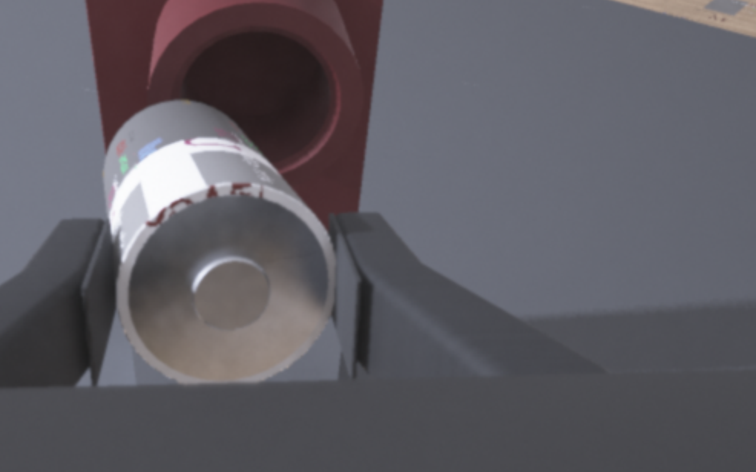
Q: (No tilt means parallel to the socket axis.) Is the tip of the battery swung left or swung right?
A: It's swung left.
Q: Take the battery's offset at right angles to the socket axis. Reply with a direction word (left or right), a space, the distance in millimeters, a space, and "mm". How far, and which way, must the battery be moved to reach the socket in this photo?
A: right 16.9 mm
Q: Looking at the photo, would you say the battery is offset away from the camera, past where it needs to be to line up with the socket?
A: Yes
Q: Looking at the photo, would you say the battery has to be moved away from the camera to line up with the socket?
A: No
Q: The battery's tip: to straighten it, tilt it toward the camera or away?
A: Toward, by 17°.
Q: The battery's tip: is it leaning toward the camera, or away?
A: away
